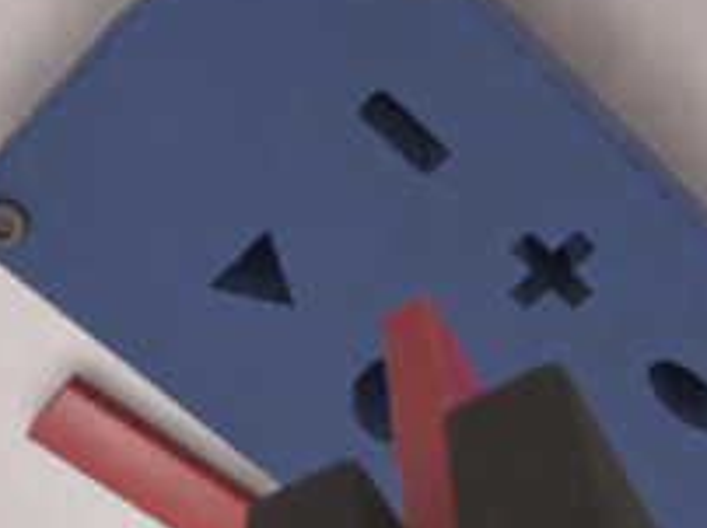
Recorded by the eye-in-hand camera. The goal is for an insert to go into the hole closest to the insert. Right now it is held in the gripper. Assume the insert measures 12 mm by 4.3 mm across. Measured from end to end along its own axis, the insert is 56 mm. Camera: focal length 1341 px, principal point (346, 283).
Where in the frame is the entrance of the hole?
(403, 132)
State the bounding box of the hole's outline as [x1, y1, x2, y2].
[354, 85, 453, 178]
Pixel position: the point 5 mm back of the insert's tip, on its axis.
(442, 394)
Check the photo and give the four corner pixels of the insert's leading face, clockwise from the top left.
(378, 318), (425, 293), (495, 411), (448, 434)
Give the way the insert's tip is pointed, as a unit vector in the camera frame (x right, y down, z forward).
[-0.02, -0.38, 0.92]
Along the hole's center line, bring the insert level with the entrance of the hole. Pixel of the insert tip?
(412, 124)
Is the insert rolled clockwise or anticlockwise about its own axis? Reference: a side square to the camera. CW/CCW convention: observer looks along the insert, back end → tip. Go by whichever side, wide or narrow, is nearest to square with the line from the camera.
anticlockwise
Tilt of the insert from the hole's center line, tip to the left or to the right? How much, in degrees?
left, 2°
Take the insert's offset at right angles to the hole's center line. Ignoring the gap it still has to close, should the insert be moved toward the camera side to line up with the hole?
No
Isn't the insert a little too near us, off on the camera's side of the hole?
Yes
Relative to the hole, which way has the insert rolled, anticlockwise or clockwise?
clockwise
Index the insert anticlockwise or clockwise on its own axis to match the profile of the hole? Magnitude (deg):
anticlockwise, 17°
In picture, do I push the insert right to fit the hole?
No
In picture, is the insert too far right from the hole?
Yes
